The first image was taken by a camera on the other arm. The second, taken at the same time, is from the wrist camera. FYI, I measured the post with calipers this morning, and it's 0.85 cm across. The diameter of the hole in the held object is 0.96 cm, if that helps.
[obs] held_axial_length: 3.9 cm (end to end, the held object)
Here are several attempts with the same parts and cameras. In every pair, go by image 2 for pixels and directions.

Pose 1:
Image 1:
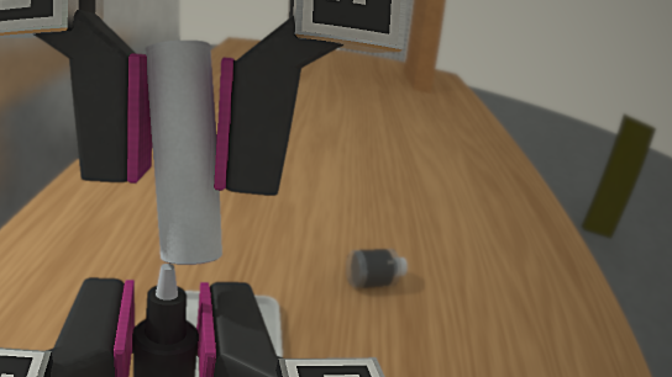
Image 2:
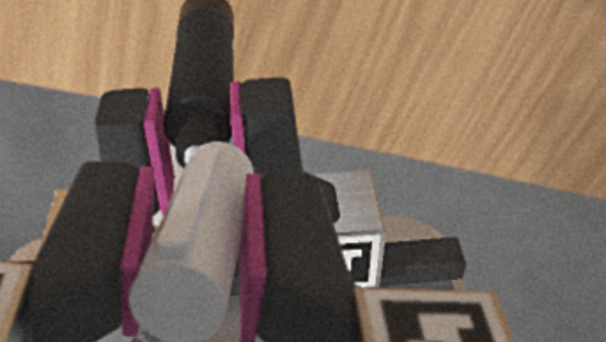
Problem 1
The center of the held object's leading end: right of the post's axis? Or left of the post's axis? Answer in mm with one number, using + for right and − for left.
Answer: 4.1

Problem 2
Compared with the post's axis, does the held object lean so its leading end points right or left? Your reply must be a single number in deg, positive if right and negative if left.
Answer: 7

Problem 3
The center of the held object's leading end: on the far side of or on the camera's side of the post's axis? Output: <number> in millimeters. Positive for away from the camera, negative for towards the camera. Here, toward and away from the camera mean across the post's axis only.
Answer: -1.9

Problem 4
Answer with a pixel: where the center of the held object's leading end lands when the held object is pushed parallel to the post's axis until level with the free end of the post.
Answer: (219,168)

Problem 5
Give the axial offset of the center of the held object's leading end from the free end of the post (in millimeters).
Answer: 1.5

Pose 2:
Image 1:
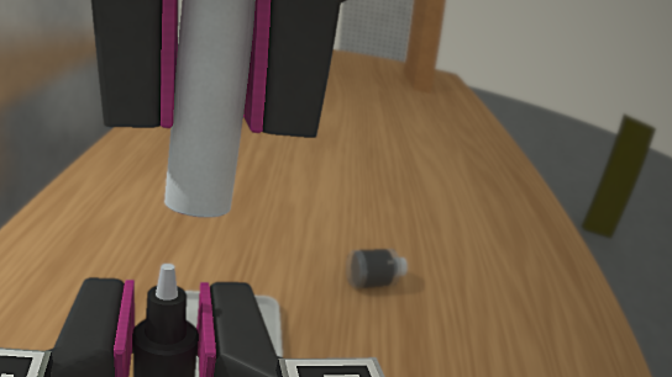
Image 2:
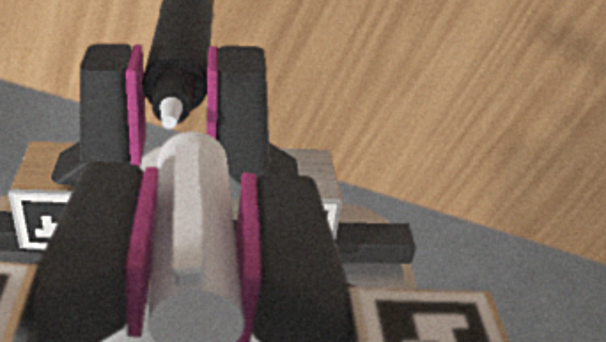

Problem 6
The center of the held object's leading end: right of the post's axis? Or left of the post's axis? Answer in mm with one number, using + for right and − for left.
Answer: 4.8

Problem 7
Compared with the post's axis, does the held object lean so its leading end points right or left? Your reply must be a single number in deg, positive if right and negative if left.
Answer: -3

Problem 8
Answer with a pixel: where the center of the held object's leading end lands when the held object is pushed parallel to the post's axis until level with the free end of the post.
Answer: (195,125)

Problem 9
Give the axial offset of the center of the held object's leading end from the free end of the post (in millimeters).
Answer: 12.4

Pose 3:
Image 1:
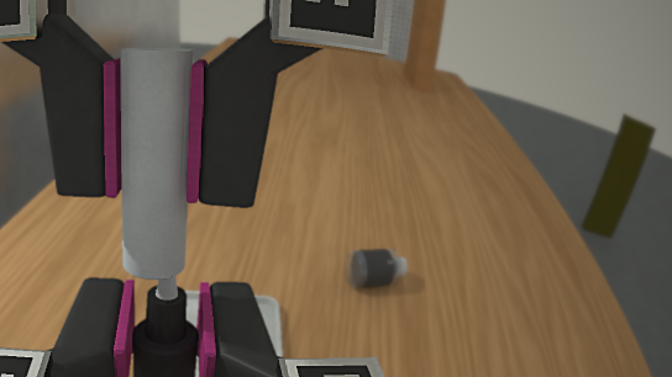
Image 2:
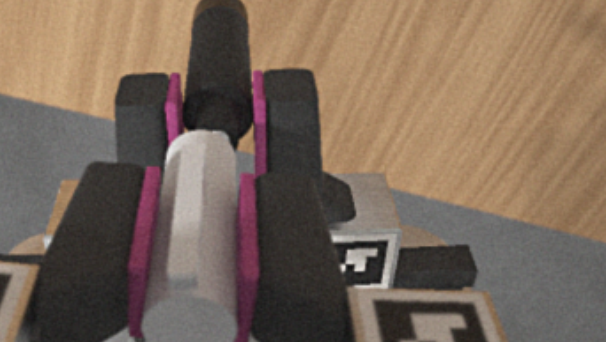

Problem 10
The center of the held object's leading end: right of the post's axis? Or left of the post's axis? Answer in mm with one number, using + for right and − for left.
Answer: -2.6

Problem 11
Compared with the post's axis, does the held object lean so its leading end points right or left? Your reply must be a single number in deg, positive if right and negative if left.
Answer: 0

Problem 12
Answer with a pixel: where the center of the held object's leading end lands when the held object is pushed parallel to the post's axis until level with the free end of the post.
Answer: (201,158)

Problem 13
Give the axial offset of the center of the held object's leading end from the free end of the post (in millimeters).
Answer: 0.2

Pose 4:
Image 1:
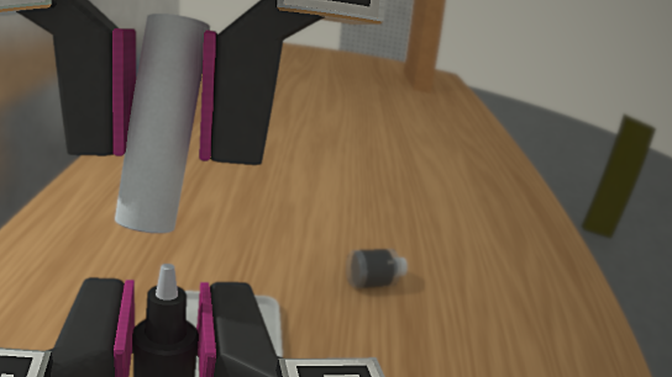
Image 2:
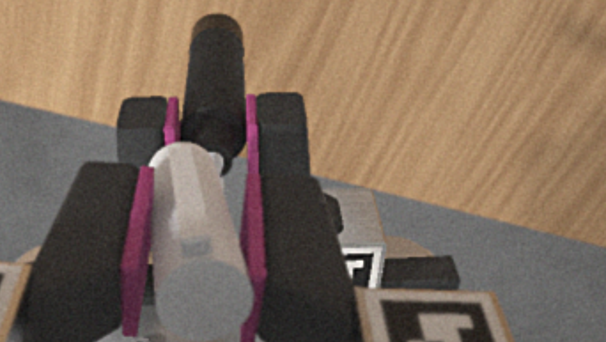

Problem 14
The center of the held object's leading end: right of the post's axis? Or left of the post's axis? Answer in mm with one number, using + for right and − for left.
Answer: -5.2

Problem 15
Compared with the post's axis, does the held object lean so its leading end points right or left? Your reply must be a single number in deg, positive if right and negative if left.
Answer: -7

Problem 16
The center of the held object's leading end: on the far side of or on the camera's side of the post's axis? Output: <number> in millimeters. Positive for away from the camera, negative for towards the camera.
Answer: -4.7

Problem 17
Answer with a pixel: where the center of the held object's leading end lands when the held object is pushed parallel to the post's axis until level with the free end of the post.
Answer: (183,155)

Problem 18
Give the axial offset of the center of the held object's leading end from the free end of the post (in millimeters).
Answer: 5.9

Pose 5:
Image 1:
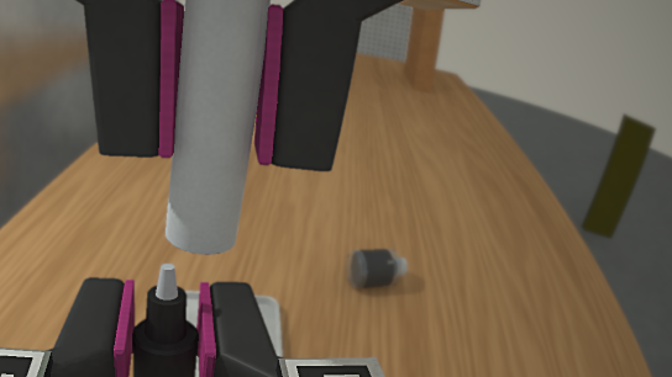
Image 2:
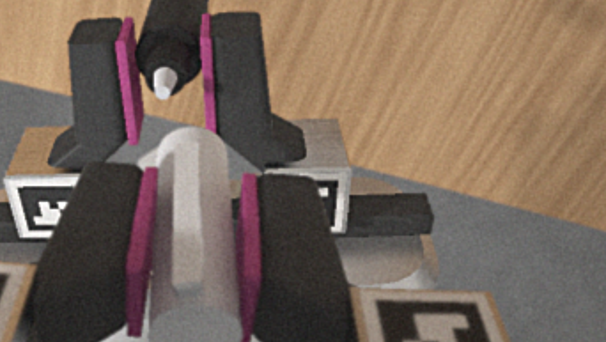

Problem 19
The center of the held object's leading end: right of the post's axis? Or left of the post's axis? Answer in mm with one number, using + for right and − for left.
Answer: 6.4

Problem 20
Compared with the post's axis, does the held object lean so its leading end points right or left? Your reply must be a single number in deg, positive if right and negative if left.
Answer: -4

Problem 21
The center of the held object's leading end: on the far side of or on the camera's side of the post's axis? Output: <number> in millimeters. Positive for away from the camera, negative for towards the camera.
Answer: 5.9

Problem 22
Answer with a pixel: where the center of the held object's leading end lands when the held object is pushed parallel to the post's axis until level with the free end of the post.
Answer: (194,127)

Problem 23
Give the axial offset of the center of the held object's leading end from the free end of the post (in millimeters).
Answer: 9.5
